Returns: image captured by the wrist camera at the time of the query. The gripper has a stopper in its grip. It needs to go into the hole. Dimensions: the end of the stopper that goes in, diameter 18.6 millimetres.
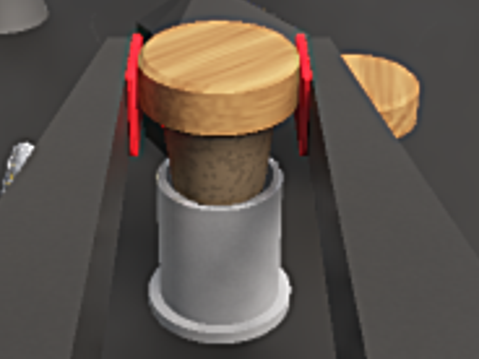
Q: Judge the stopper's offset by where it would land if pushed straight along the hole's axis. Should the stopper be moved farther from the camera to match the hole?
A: Yes

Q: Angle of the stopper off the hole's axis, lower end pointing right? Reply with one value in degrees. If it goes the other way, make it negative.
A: 0

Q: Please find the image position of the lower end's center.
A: (218, 180)

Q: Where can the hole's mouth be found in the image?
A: (219, 173)

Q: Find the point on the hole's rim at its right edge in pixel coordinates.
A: (273, 173)

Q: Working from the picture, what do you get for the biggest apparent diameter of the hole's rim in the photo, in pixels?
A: 109 px

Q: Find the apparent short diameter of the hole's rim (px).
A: 57 px

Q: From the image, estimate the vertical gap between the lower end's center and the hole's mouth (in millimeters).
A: 0.1 mm

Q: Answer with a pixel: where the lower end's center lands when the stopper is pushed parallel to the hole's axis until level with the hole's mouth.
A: (218, 181)
